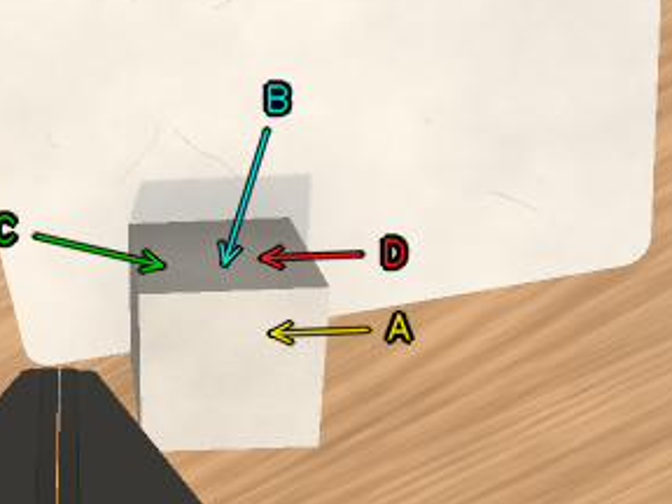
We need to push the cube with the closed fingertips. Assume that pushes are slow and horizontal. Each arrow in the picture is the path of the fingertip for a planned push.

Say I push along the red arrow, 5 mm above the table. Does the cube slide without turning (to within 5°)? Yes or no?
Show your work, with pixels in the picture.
The push goes from (361, 254) to (262, 258).
In the picture, it goes mostly left.
The center of mass is at (218, 329). Projected to the push's height, it's at (209, 298).
The push's line passes above the center of mass.
Pushing left, above the center of mass, turns it counterclockwise.
Answer: No
